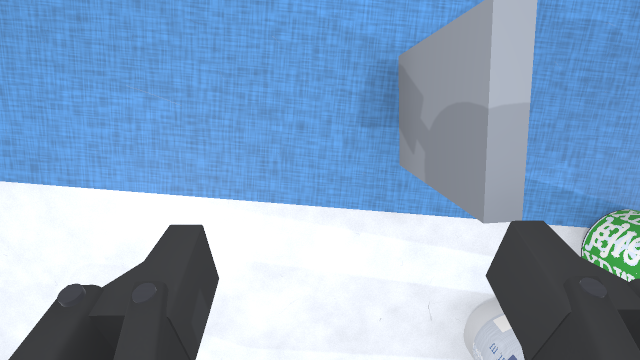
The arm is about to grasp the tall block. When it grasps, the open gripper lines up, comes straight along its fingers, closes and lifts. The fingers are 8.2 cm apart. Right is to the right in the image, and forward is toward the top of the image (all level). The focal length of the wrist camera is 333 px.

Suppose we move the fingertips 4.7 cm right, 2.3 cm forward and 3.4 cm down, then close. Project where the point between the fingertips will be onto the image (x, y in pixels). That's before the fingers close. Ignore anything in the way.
(472, 155)

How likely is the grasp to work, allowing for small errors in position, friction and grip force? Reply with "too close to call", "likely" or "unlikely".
likely

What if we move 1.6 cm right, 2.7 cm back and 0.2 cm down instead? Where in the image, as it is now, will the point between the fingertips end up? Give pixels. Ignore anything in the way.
(403, 329)

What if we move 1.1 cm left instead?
(317, 252)
